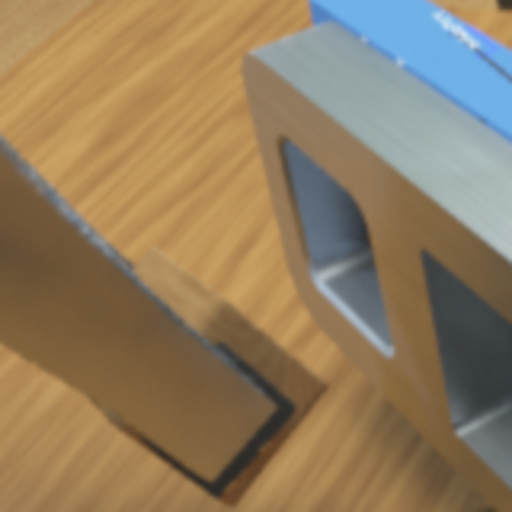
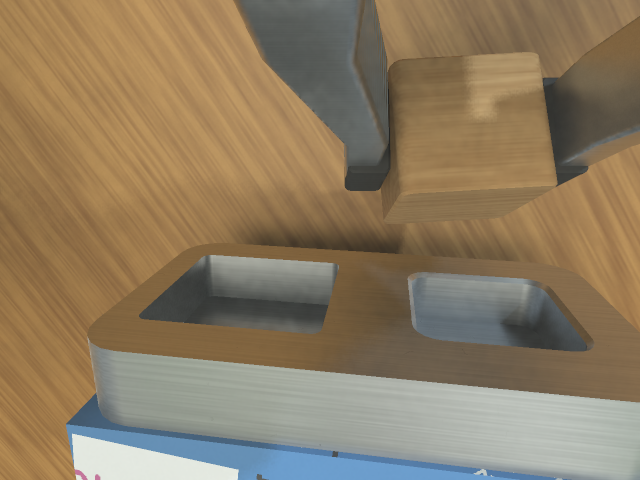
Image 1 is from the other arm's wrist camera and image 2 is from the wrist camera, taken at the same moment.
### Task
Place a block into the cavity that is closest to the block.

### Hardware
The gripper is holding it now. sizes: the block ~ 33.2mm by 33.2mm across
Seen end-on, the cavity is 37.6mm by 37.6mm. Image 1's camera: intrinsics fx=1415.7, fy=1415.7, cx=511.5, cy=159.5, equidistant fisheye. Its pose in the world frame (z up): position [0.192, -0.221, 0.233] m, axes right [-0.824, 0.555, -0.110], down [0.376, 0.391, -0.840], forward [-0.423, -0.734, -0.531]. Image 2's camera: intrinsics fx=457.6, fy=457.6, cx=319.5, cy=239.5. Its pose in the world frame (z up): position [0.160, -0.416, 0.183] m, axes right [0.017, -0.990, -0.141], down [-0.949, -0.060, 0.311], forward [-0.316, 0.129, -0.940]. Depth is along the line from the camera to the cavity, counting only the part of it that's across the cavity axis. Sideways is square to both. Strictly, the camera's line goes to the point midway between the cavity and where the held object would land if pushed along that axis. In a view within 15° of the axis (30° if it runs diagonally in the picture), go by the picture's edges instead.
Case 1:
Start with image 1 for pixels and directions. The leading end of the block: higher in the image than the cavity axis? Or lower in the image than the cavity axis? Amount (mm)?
4.8 mm lower

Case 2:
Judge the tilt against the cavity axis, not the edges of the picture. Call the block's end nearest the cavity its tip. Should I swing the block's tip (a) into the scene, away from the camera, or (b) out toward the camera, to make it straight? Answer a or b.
a

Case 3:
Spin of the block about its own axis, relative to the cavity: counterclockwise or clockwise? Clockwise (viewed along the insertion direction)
counterclockwise

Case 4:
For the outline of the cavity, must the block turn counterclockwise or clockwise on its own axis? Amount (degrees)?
8° clockwise

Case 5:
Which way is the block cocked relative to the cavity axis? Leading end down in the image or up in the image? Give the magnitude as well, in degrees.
26° up

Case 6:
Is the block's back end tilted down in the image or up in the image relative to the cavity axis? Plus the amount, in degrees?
26° down

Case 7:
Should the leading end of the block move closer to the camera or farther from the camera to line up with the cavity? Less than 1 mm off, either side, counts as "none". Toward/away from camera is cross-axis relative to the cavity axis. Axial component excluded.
farther

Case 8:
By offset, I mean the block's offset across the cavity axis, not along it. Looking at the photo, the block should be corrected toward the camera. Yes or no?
No

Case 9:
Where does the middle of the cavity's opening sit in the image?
[333, 244]

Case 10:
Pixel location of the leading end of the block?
[239, 314]

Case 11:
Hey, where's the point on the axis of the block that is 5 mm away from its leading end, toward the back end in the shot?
[223, 334]

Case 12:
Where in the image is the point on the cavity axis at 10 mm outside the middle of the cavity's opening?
[290, 264]

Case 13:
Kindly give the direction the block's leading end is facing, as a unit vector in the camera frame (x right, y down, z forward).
[0.60, -0.77, 0.23]

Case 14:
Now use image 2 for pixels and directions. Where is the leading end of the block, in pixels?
[459, 207]

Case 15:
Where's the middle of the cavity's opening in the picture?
[488, 305]

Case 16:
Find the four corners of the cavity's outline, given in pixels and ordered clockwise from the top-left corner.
[411, 272], [541, 281], [596, 350], [418, 335]

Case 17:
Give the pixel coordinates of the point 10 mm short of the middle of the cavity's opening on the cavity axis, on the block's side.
[493, 269]

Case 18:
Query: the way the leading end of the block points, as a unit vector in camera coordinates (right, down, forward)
[0.06, 0.98, -0.17]

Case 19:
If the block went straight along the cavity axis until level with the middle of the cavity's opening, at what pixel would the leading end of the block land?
[448, 304]

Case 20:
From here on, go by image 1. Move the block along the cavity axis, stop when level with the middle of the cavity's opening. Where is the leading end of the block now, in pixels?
[355, 260]

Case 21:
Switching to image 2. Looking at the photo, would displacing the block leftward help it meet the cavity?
No

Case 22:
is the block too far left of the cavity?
yes

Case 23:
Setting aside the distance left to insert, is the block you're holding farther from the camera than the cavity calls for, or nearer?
Nearer
